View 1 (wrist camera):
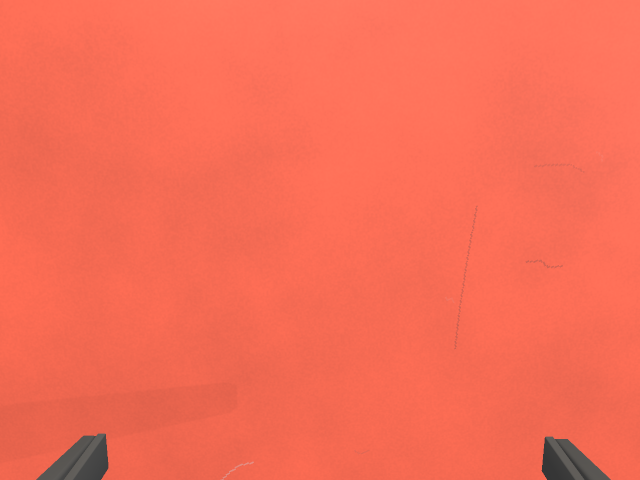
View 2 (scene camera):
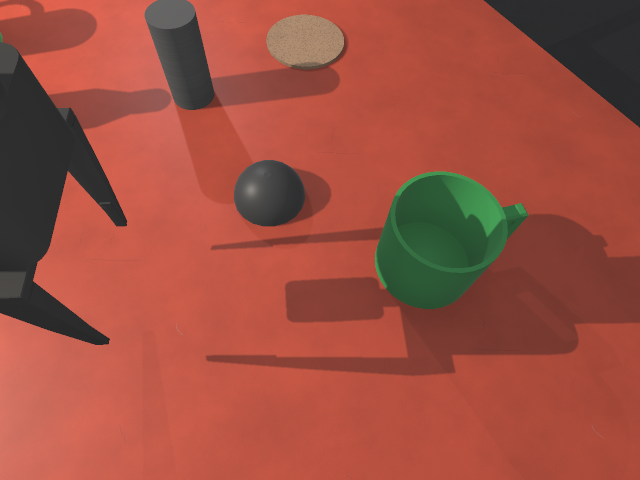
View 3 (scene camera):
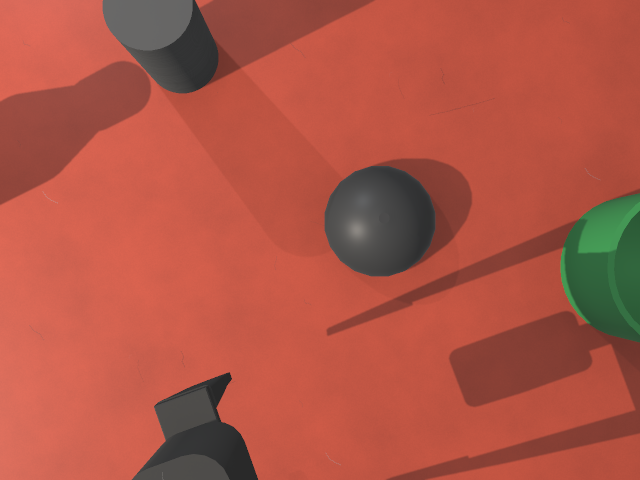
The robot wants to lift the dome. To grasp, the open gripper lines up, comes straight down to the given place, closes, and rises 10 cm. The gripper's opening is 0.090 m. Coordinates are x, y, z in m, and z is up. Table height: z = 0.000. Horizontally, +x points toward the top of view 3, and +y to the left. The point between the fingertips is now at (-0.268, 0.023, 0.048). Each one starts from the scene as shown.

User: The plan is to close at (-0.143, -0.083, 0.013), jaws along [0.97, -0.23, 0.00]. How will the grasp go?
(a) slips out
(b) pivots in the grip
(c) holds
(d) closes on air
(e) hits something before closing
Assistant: a

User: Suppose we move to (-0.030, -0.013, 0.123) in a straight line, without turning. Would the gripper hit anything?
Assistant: No.
